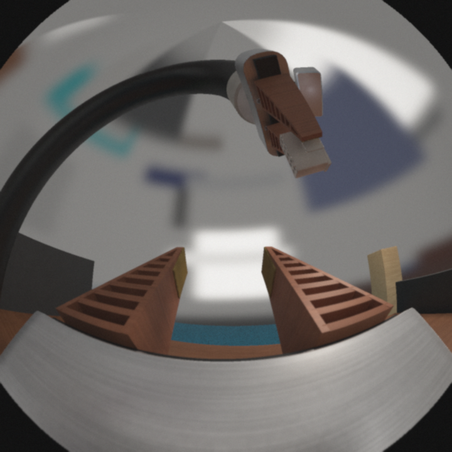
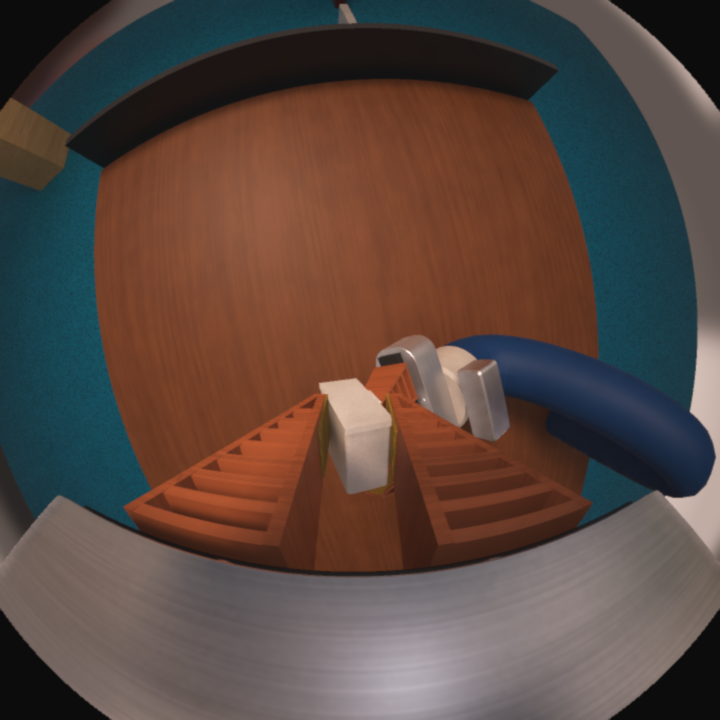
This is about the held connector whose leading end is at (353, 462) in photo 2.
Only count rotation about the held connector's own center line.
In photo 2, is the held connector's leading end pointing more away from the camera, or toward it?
Away

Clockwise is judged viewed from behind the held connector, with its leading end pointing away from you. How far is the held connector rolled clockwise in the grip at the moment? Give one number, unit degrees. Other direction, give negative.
-19
